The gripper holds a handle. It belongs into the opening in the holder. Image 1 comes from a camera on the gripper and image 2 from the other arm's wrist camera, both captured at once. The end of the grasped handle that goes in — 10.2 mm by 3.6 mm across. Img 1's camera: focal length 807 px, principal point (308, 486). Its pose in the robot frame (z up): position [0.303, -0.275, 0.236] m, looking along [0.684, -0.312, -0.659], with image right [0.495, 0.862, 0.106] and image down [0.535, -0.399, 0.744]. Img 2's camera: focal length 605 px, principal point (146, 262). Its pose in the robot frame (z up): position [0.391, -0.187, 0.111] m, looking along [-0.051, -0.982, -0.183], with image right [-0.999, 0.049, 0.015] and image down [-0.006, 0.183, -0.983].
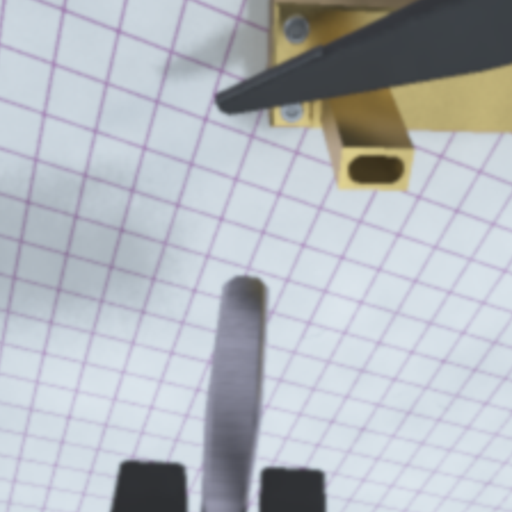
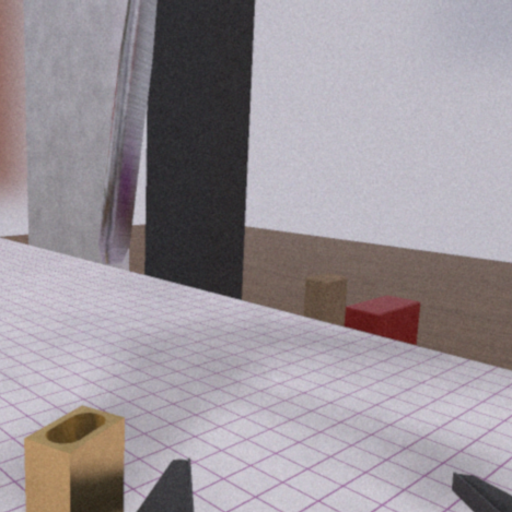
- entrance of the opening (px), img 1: (376, 169)
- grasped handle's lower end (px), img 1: (247, 280)
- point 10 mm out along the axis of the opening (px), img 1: (383, 191)
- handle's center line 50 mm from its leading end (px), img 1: (232, 430)
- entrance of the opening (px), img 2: (76, 427)
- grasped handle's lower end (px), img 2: (112, 262)
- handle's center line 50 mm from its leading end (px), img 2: (138, 38)
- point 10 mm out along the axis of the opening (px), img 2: (76, 375)
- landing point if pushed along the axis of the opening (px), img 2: (111, 364)
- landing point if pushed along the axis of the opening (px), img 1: (241, 221)
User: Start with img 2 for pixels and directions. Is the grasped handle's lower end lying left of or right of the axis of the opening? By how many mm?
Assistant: right, 7.2 mm
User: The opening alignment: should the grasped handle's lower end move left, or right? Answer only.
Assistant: left
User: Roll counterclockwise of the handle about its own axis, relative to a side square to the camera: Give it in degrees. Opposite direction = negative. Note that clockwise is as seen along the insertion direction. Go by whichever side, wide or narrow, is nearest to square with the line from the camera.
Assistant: -34
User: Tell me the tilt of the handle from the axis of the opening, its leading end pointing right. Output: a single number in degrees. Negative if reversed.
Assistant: -6
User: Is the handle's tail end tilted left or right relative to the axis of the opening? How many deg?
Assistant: right, 6°
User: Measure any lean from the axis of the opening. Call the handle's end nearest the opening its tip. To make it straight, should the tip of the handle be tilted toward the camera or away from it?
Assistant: The tip should be tilted 3° away from the camera.
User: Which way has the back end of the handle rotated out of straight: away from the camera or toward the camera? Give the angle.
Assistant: Away from the camera, 3°
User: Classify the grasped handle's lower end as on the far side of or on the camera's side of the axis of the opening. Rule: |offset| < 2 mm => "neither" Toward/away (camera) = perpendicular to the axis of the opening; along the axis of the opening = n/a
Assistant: far side
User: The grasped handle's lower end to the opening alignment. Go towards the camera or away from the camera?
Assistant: towards
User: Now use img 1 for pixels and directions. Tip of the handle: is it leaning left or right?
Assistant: Right.
